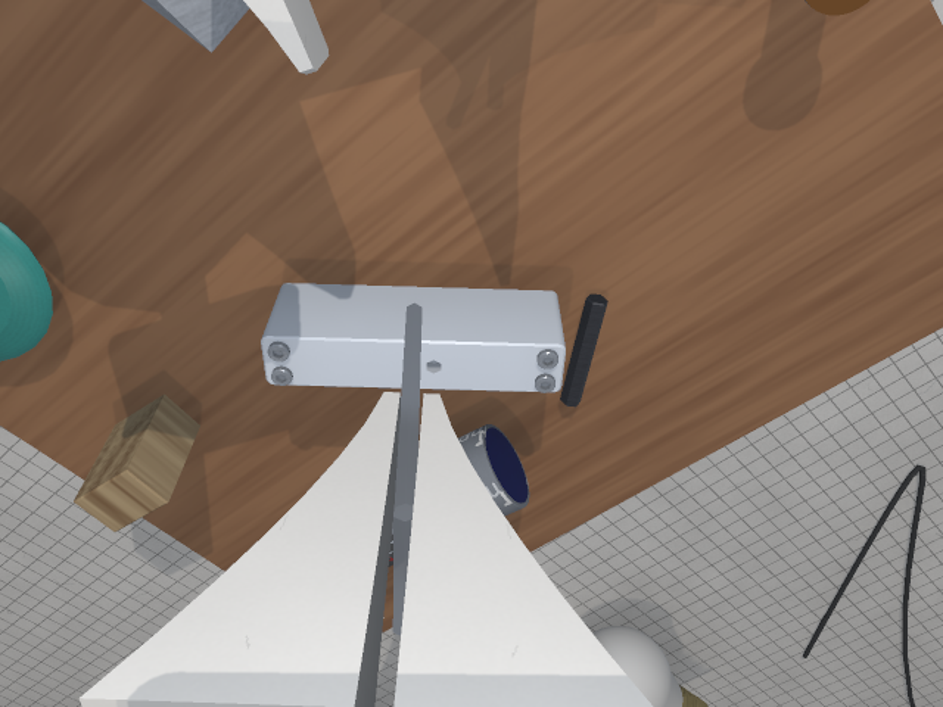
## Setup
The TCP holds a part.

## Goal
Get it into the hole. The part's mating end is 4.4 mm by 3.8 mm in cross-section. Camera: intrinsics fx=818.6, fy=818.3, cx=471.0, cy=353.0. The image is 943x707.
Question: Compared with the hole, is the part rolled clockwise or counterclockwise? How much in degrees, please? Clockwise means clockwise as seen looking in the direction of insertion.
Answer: Unclear from this view: somewhere between 24.0 degrees clockwise and 6.0 degrees counterclockwise. I'd look again from closer, or from another side.
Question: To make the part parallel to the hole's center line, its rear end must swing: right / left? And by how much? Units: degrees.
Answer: 2.0 degrees left
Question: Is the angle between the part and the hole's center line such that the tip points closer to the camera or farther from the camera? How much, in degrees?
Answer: 4.2 degrees farther
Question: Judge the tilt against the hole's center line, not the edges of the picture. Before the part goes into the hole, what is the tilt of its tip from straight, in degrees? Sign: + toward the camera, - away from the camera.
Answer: -4.2°
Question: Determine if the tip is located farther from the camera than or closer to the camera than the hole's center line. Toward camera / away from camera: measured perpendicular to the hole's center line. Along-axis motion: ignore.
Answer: Closer
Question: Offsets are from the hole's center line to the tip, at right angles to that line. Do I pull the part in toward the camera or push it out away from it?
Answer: Push it out away from the camera, 43 mm.
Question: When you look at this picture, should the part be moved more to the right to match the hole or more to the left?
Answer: right
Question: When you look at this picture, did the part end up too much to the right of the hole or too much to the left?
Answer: left
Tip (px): (414, 310)
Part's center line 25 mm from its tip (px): (411, 365)
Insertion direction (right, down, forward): [0.00, -0.58, 0.81]
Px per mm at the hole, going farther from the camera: 2.6
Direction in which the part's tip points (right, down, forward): [-0.04, -0.52, 0.85]
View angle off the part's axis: 28.5 degrees
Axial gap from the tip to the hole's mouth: 36 mm
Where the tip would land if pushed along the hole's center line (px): (422, 241)
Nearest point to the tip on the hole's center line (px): (428, 444)
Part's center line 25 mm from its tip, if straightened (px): (407, 372)
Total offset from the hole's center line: 43 mm
